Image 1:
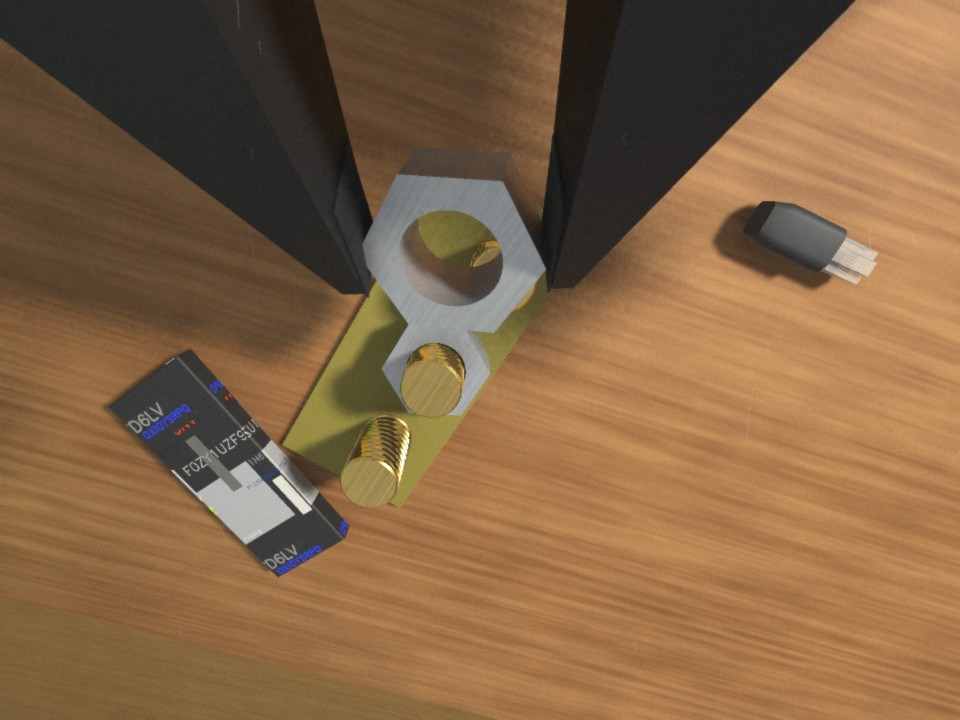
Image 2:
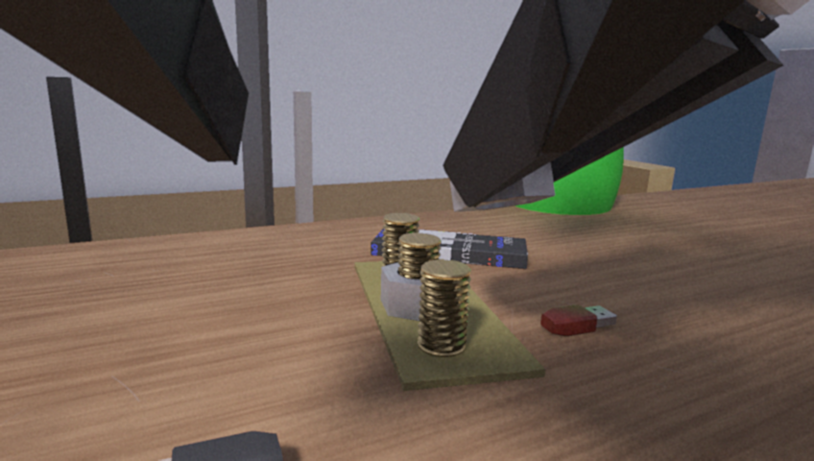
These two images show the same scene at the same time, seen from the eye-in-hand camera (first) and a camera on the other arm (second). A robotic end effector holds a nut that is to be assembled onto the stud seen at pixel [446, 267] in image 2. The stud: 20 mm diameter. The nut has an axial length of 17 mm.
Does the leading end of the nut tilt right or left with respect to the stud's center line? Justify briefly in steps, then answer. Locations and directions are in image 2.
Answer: Leading end at (503, 204)
10 mm back along its center line: (499, 177)
If it were straight, that would be at (505, 177)
The difference has a component of 5.8 px left
At about 2.79 px/mm, that's 5.8 / 2.79 = 2.1 mm
Its rear end leans asin(2.1 / 10) = 12° that way, so its leading end points right
Final answer: right
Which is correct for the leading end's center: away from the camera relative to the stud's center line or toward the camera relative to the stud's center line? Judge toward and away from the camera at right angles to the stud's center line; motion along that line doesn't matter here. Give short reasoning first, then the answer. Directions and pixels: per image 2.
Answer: Leading end at (503, 204), stud at (446, 267)
Gap along the axis ≈ 26.6 mm
Pushed straight on, it lands at (497, 272)
Its miss has a component of 1.5 px toward the camera
Scale that way ≈ 0.87 px/mm
Offset = 1.5 / 0.87 = 1.7 mm
Final answer: toward
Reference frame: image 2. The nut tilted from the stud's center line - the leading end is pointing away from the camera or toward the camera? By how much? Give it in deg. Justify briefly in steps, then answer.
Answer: If it were straight, the nut would be seen about 78° from end-on
It's seen about 95° from end-on
Its rear end leans 95 - 78 = 17° away from the camera, so its leading end points toward the camera
Final answer: toward, 17°
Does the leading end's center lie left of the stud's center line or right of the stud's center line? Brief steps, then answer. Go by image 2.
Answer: Leading end at (503, 204), stud at (446, 267)
Gap along the axis ≈ 26.6 mm
Pushed straight on, it lands at (497, 272)
Its miss has a component of 51.6 px right
Scale that way ≈ 2.63 px/mm
Offset = 51.6 / 2.63 = 19.6 mm
Final answer: right
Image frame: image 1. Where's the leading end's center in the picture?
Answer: (463, 225)
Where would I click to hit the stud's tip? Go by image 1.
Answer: (503, 281)
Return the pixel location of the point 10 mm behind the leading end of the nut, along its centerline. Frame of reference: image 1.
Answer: (456, 245)
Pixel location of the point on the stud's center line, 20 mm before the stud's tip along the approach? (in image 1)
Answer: (506, 295)
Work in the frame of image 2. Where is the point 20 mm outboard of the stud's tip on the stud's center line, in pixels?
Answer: (449, 217)
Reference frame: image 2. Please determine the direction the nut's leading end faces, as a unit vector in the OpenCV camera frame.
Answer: [0.13, 0.99, -0.06]
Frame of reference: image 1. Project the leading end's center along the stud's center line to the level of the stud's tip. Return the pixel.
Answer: (467, 219)
